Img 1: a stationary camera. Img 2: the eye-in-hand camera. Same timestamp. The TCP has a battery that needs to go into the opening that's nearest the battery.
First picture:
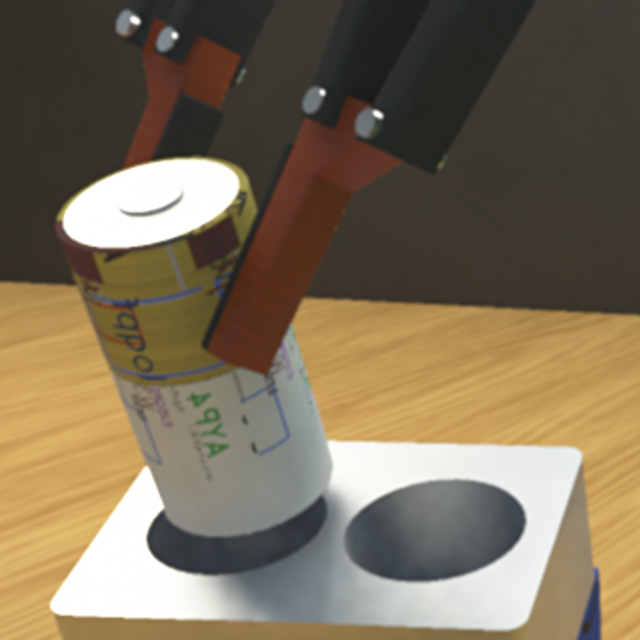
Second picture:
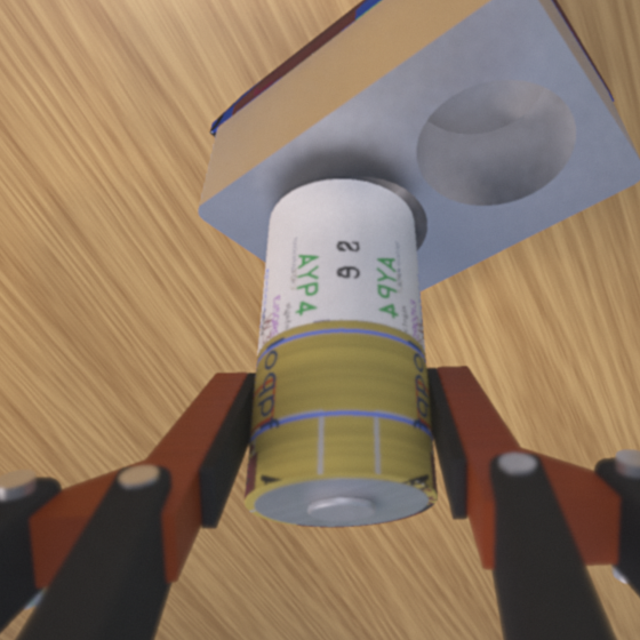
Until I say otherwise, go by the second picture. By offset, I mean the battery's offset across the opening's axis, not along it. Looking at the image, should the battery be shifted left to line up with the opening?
No
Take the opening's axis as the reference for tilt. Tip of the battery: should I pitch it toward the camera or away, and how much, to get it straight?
Away, 6°
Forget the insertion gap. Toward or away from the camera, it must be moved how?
Away from the camera
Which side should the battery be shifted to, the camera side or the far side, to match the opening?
The far side, 5.7 mm.
